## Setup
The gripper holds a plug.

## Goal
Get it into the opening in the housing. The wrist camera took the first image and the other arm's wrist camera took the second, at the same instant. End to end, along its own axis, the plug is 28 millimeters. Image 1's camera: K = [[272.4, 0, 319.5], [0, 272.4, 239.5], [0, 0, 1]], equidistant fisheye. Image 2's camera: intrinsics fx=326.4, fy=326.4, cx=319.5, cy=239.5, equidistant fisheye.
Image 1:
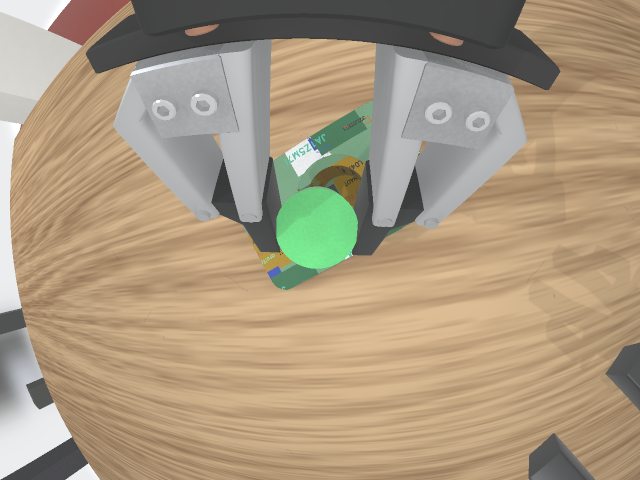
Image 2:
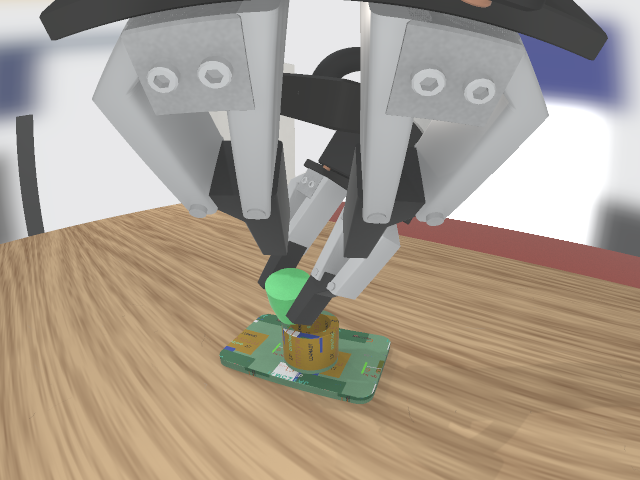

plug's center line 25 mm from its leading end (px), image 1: [316, 227]
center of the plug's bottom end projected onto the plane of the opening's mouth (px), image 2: [293, 322]
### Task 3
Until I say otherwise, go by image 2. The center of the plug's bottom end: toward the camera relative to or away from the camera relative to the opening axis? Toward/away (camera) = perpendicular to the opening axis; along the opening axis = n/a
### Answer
away
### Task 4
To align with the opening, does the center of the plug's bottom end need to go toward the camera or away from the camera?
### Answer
toward
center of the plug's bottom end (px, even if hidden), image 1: [317, 213]
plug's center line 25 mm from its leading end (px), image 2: [288, 287]
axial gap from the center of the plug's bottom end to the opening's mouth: 7 mm
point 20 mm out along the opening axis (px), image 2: [309, 297]
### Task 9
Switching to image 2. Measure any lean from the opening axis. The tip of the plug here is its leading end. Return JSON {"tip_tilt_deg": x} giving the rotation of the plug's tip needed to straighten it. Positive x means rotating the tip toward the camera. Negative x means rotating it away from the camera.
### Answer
{"tip_tilt_deg": 19}
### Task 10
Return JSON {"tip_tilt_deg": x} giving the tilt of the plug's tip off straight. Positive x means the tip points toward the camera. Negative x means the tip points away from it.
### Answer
{"tip_tilt_deg": -19}
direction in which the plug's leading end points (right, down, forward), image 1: [0.00, -0.30, 0.95]
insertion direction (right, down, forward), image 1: [0.23, -0.06, 0.97]
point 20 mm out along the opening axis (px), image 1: [328, 190]
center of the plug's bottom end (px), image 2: [292, 312]
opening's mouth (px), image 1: [337, 194]
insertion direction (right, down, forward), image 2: [0.00, 0.96, 0.29]
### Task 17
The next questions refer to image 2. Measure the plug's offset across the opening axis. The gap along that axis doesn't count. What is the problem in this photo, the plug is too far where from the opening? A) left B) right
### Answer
A
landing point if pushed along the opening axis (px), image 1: [320, 214]
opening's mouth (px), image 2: [310, 322]
